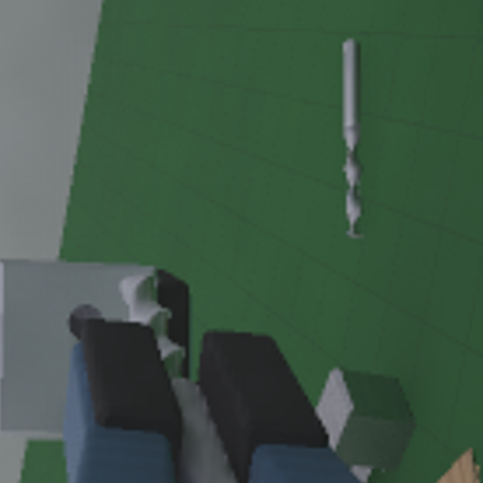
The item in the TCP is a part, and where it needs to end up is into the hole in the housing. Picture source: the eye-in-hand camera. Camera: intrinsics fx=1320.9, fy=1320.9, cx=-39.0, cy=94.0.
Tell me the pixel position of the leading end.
(139, 283)
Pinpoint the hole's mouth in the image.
(86, 323)
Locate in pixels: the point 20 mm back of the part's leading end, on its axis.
(163, 354)
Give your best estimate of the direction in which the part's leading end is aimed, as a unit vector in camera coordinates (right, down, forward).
[0.03, -0.17, 0.98]
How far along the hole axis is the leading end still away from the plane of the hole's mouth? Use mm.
Unclear from nearly end-on: roughly 11 to 28 mm. A look from the side would settle it.
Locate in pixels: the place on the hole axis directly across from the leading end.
(133, 308)
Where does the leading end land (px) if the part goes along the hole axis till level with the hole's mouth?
(92, 301)
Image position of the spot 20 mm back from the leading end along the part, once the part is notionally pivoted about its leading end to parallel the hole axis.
(194, 261)
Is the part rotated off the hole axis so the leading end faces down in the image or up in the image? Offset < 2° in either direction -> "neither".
Up
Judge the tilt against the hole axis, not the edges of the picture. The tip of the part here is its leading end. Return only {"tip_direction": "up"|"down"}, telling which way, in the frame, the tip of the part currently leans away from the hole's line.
{"tip_direction": "up"}
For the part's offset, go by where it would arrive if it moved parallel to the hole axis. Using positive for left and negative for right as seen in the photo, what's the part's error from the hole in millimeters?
-0.7 mm
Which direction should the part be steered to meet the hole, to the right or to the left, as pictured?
It should be steered to the left.
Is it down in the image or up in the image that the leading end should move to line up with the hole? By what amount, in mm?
2.6 mm down
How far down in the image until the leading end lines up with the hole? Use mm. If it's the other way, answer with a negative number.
2.6
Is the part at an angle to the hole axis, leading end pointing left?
No
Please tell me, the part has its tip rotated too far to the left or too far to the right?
Too far to the right.
